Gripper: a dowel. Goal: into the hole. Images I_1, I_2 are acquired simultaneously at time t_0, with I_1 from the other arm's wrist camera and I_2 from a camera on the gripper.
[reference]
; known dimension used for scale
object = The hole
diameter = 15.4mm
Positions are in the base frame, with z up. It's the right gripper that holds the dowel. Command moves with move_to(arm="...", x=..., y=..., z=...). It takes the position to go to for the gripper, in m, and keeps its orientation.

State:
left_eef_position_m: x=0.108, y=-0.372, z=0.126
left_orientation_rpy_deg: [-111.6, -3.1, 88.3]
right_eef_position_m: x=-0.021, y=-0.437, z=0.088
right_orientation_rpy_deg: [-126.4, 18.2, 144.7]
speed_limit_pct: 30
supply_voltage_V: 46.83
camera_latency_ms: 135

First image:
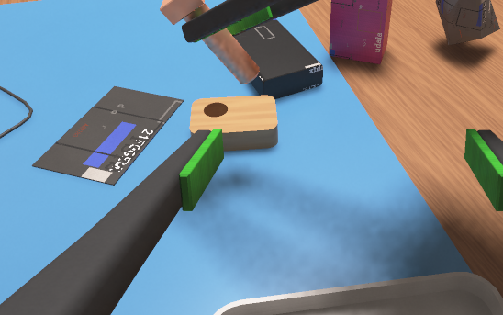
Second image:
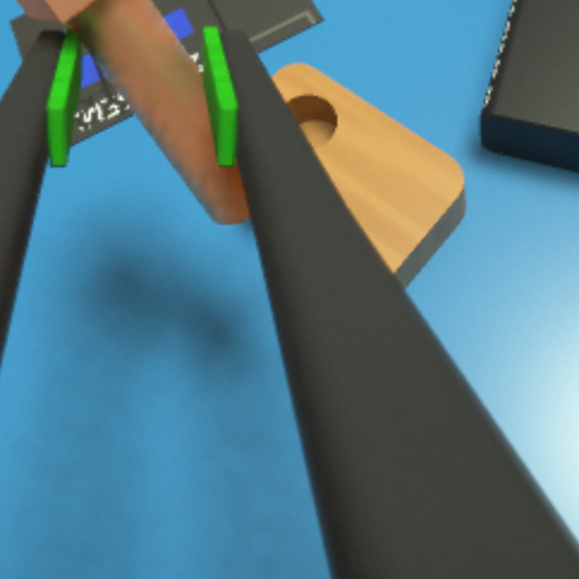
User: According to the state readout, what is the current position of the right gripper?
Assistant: x=-0.021, y=-0.437, z=0.088
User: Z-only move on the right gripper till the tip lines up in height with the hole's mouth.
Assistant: move_to(arm="right", x=-0.021, y=-0.437, z=0.042)
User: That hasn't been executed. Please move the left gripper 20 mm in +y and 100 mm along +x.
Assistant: move_to(arm="left", x=0.208, y=-0.352, z=0.126)
